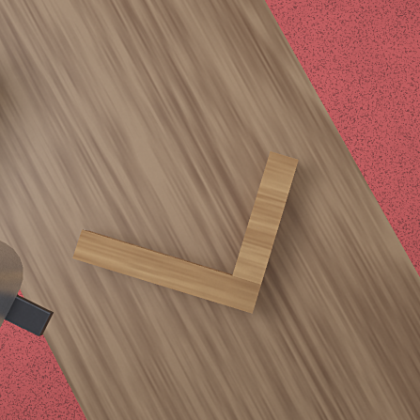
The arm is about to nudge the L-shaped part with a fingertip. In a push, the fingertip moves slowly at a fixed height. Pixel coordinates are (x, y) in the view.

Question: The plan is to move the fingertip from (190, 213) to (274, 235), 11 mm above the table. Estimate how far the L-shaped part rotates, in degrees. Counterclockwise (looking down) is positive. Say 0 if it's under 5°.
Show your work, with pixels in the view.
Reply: In the view, it goes mostly right.
The center of mass is at (208, 249).
The push's line passes above the center of mass.
Pushing right, above the center of mass, turns it clockwise.
Answer: -11
